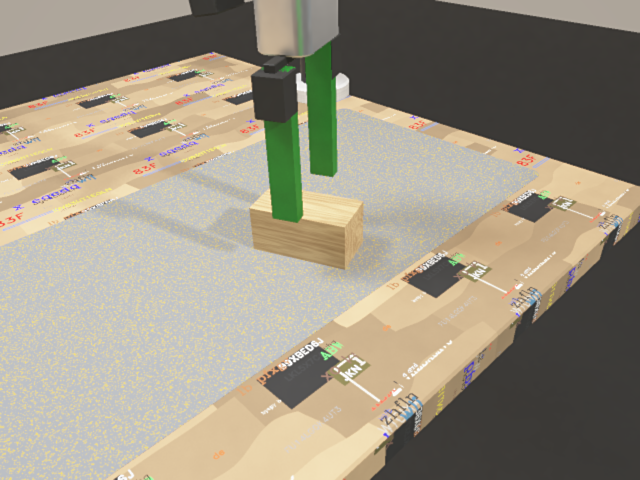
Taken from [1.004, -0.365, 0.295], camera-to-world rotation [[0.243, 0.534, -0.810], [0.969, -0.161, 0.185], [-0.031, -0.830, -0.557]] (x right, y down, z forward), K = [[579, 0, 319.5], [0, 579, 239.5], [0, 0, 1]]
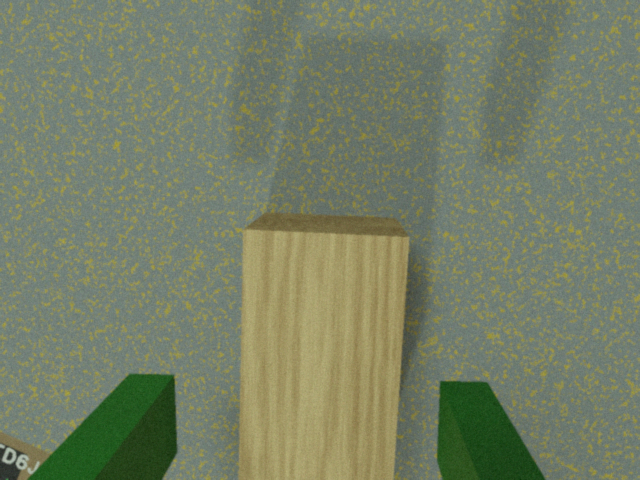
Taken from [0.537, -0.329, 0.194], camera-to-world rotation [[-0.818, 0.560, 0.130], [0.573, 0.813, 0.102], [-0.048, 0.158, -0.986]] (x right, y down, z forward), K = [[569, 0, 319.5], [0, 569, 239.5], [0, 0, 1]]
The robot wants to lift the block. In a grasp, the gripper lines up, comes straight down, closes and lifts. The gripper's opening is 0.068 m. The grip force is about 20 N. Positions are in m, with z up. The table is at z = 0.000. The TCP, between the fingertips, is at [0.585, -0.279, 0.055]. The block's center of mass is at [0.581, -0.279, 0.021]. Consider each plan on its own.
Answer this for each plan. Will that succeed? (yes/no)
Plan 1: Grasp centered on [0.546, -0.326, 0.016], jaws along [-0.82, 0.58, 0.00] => no
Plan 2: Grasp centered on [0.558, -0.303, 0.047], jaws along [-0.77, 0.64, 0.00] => no
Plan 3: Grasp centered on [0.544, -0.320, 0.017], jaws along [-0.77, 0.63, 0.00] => no
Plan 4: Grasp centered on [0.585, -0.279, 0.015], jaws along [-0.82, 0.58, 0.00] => yes
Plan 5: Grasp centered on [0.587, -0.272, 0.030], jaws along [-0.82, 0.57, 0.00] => yes
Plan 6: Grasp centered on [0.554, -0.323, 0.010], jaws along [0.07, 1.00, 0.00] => no
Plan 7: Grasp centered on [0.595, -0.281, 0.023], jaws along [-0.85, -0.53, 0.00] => no
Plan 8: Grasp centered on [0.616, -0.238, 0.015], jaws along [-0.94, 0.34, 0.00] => no
